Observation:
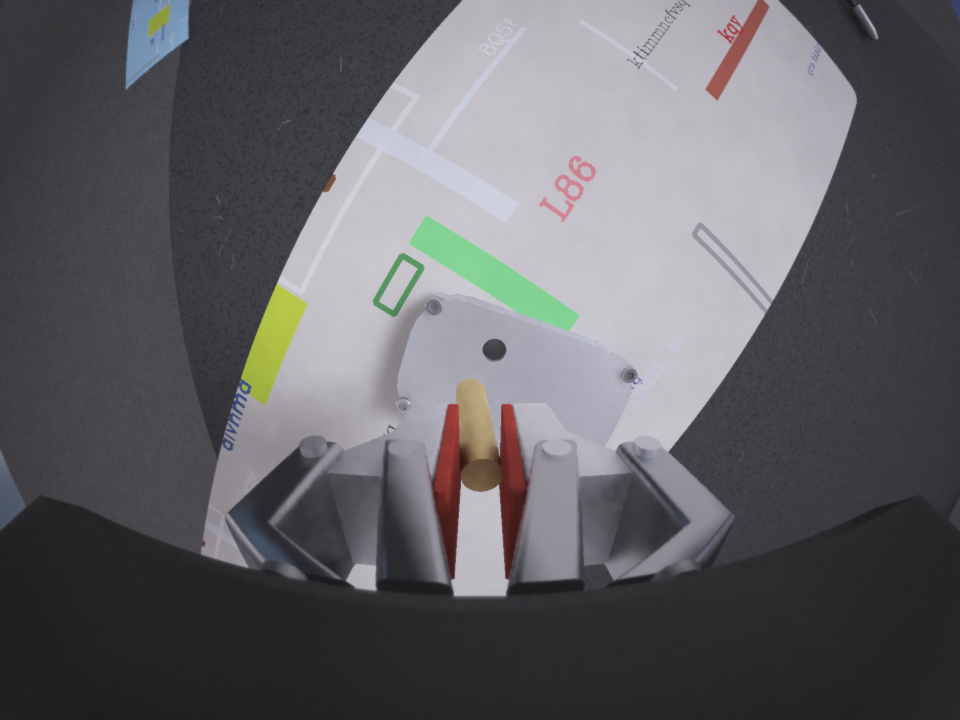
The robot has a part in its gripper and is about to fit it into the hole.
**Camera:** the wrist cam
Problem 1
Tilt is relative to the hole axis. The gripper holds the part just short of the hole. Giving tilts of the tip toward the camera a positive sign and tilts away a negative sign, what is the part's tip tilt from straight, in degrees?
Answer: +4°

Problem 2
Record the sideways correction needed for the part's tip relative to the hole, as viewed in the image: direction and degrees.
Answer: Right, 5°

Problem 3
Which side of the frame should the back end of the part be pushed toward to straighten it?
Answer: Left

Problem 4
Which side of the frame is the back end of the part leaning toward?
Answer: Right

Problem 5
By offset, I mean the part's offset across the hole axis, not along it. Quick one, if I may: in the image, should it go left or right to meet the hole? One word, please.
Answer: right

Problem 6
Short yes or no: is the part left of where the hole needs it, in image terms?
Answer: Yes

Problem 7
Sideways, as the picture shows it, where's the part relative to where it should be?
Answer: Too far left

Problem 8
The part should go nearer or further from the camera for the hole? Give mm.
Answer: Nearer, 3.0 mm.

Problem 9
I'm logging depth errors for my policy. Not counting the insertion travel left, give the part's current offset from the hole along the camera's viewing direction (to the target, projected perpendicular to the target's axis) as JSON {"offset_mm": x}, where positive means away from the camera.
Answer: {"offset_mm": 3.0}

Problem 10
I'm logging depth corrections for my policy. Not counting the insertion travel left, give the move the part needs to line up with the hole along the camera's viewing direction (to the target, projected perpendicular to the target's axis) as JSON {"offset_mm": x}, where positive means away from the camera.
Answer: {"offset_mm": -3.0}
